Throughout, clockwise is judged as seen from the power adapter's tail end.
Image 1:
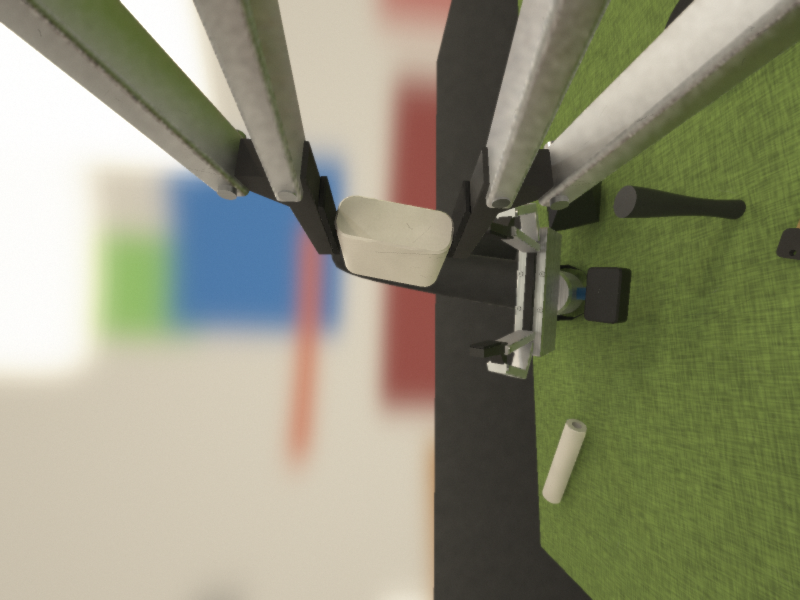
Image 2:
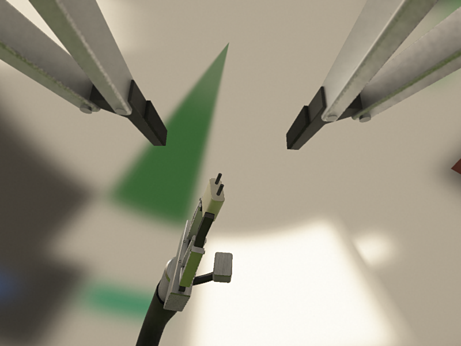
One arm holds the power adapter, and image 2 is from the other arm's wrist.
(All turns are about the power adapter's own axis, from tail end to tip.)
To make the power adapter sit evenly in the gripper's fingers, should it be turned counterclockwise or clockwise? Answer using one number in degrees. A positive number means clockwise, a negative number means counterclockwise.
-9.5
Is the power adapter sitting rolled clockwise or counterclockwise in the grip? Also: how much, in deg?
Clockwise, 9.5 degrees
